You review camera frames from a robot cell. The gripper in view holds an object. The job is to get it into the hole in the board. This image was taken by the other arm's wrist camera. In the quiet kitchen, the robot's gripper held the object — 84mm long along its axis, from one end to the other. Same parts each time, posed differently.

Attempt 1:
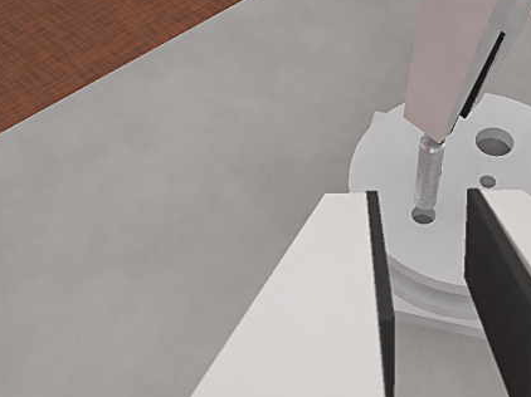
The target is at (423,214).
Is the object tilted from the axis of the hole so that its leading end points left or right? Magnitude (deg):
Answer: 0°
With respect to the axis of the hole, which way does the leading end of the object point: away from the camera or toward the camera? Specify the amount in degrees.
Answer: 0°
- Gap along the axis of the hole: 9.2 mm

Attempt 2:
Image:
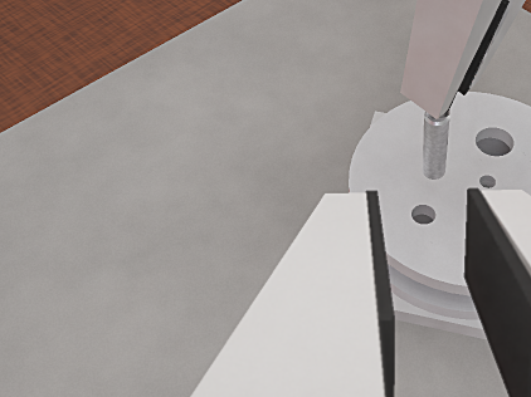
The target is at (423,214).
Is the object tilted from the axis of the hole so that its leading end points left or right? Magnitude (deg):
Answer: Right, 3°
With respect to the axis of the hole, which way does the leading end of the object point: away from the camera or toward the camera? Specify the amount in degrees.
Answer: Away, 5°
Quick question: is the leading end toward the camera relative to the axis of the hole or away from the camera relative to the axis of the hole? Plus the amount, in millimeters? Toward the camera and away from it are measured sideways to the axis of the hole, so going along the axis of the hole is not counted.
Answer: Away, 10.6 mm
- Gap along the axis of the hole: 16.8 mm

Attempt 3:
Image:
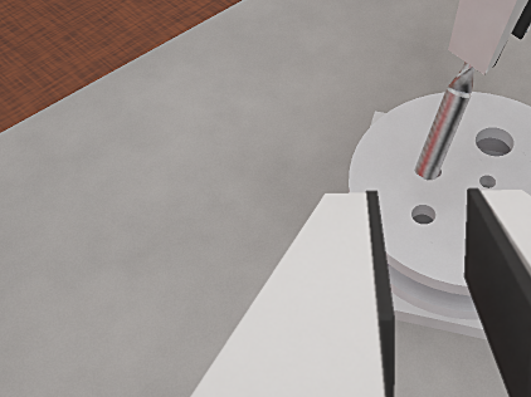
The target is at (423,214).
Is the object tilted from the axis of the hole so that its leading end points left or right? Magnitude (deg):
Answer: Left, 14°
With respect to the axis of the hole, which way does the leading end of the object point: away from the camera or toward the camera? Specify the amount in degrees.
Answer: Toward, 25°
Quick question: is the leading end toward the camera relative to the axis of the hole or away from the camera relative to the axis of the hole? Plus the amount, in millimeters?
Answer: Away, 0.7 mm
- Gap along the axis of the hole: 25.7 mm

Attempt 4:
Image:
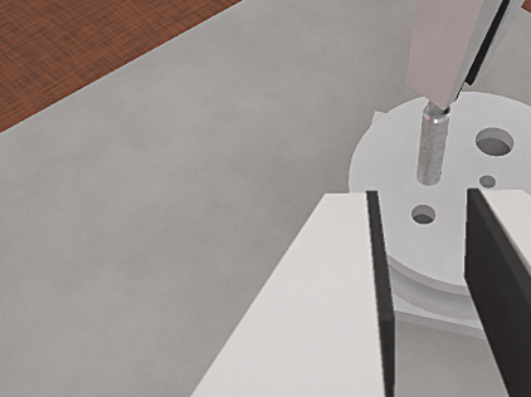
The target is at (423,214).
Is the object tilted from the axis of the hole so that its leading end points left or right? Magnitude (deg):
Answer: 0°
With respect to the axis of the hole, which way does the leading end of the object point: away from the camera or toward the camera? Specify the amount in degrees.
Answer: 0°
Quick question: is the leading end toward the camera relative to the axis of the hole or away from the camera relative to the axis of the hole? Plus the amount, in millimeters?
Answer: 0.0 mm
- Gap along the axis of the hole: 25.2 mm

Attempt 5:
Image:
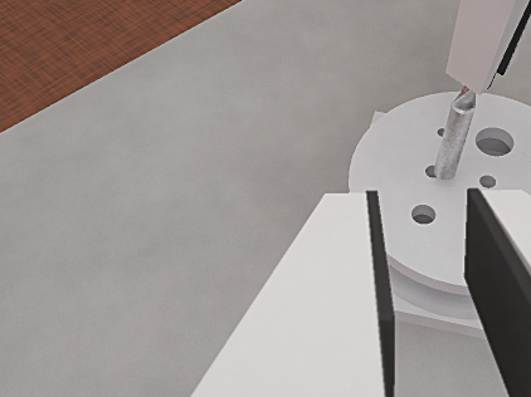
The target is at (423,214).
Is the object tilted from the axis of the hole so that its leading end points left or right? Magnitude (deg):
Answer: Left, 6°
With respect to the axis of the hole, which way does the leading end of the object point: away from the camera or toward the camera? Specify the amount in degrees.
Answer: Toward, 10°
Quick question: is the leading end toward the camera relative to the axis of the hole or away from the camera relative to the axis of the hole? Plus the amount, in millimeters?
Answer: Away, 20.9 mm
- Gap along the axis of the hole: 3.3 mm
